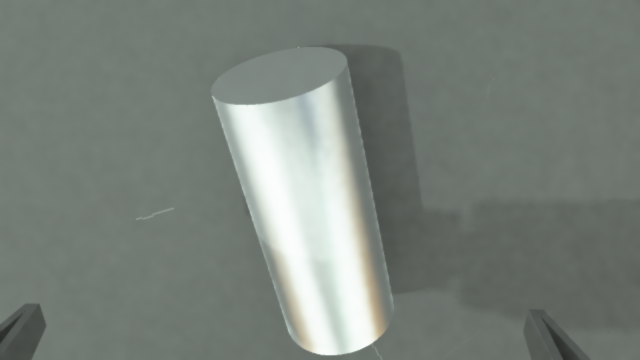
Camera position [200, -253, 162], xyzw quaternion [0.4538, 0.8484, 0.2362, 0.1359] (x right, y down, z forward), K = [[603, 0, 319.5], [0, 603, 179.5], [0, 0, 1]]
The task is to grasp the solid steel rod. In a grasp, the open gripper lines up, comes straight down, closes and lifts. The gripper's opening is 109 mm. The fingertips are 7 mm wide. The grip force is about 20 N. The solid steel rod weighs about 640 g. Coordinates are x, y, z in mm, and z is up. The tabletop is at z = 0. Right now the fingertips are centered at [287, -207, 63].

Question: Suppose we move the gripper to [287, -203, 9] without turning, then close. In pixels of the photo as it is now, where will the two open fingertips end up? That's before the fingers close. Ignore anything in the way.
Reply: [127, 196] and [486, 199]

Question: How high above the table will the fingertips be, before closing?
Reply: 9 mm

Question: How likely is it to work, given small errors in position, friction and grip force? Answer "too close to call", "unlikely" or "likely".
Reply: likely

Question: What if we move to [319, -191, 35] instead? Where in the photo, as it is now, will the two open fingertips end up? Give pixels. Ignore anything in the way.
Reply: [96, 337] and [464, 341]

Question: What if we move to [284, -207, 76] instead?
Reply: [21, 353] and [551, 359]
